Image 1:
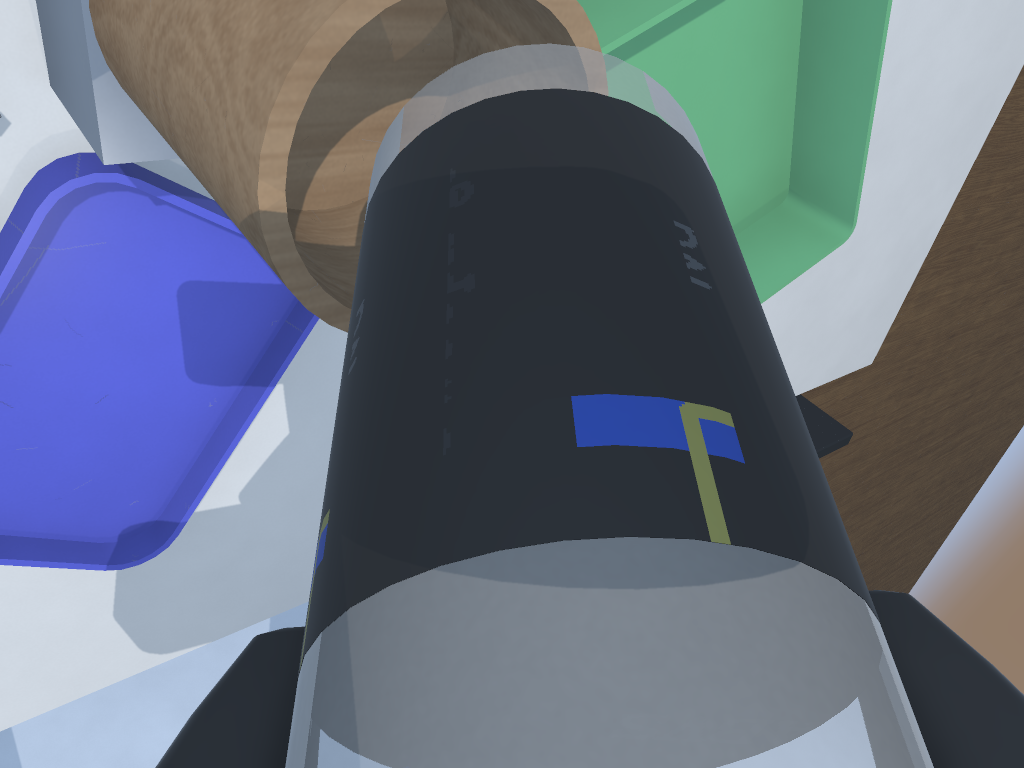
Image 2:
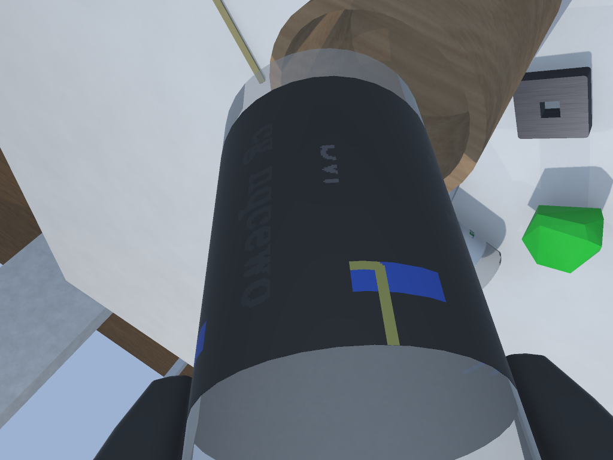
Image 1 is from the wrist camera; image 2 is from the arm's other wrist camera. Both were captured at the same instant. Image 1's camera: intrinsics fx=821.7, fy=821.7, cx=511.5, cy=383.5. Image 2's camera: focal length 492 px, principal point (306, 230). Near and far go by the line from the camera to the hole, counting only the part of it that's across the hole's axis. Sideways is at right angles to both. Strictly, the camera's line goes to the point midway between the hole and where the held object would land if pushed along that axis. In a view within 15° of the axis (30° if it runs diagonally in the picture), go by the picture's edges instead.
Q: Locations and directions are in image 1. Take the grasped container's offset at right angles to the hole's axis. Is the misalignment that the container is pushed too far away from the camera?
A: Yes
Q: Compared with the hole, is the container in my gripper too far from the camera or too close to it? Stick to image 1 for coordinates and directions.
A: It's too far from the camera.
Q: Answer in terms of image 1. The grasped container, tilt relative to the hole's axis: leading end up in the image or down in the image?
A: up
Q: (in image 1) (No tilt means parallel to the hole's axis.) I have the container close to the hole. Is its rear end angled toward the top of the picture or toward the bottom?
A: Bottom
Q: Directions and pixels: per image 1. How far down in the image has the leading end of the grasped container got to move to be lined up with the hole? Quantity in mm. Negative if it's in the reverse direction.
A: 3.8
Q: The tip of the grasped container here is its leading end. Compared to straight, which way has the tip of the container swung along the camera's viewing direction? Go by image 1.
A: Away from the camera
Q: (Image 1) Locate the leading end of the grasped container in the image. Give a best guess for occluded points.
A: (537, 199)
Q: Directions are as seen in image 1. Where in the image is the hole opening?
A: (452, 170)
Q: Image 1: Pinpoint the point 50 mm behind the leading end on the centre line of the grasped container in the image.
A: (567, 490)
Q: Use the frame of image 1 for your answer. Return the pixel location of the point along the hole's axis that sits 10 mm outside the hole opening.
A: (490, 199)
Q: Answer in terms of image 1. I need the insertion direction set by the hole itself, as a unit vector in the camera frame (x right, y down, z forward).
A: [-0.57, -0.56, 0.60]
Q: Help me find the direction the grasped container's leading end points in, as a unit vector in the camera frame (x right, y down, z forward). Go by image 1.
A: [-0.04, -0.72, 0.69]
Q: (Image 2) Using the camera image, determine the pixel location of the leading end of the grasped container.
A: (322, 135)
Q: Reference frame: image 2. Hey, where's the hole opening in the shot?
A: (367, 113)
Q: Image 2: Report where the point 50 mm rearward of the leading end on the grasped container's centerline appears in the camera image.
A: (339, 309)
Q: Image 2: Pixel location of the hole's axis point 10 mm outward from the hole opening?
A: (349, 134)
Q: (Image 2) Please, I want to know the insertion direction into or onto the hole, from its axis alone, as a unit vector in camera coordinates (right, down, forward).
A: [0.51, -0.66, 0.56]
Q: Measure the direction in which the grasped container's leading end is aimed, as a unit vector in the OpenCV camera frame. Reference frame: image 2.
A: [-0.04, -0.72, 0.69]
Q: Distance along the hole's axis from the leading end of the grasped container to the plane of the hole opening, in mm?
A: 13.7 mm
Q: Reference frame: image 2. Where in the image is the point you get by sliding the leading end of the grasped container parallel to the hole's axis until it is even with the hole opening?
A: (348, 106)
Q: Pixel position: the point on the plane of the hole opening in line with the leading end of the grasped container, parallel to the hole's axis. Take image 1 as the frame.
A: (483, 160)
